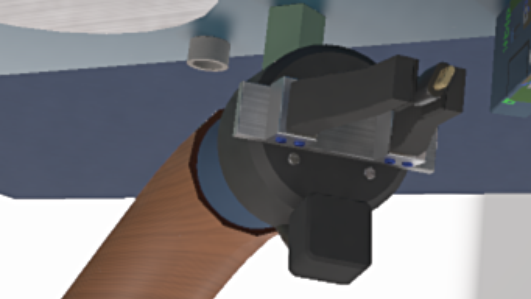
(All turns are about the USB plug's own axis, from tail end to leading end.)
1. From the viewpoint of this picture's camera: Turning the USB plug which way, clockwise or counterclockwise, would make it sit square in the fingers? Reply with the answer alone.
Counterclockwise
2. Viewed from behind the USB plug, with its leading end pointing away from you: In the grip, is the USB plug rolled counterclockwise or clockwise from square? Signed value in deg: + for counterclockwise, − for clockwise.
21
